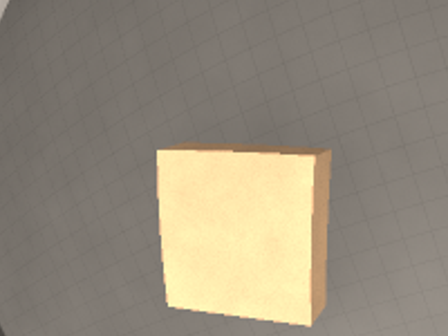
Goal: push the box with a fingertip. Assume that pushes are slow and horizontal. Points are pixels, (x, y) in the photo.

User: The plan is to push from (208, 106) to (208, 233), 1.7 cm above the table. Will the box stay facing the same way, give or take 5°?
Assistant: No.
